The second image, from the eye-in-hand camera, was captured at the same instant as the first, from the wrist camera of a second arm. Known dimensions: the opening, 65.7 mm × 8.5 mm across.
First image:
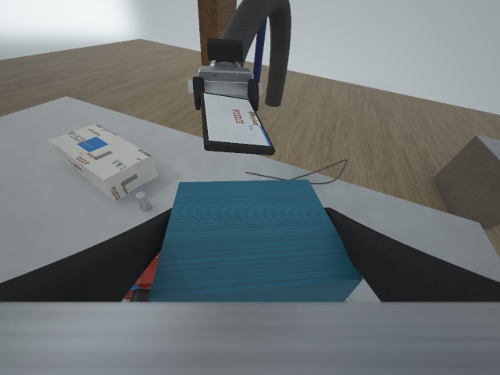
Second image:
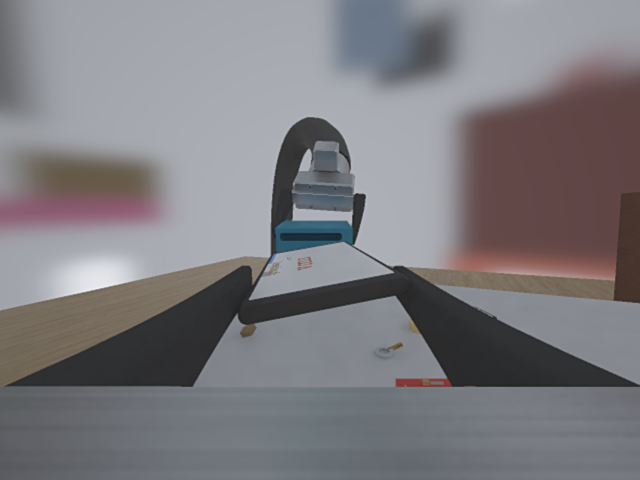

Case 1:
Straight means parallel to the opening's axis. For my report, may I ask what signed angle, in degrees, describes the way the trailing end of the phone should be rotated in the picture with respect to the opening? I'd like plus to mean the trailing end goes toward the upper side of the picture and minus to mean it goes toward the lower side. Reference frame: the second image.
-5.3°
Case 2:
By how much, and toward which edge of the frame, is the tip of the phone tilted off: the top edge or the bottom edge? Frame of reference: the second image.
5.3° toward the bottom edge
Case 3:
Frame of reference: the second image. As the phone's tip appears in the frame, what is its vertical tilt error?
Tip tilted down
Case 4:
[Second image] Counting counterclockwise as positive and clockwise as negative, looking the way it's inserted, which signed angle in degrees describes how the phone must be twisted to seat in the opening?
-9.0°
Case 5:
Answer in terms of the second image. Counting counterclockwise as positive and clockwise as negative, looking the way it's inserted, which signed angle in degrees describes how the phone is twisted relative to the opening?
9.0°
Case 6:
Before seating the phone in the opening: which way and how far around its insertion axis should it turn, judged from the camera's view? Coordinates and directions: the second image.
clockwise 9.0°
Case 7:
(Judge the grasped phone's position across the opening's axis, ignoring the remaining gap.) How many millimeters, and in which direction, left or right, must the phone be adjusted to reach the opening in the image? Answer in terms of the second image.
2 mm, left
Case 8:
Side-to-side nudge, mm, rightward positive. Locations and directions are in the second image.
-2 mm
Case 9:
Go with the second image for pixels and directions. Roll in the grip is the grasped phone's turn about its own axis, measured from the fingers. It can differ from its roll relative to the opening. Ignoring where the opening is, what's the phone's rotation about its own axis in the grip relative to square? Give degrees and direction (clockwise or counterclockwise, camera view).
9.3° counterclockwise
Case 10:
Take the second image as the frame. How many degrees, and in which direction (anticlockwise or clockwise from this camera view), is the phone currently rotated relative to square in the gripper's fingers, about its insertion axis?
9.3°, anticlockwise
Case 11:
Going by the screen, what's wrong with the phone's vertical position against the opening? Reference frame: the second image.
It's low
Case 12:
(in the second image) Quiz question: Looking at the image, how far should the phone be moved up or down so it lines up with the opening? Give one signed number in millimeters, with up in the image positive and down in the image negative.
+2 mm
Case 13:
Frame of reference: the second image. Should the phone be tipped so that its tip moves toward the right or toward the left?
Its tip should move toward the right.
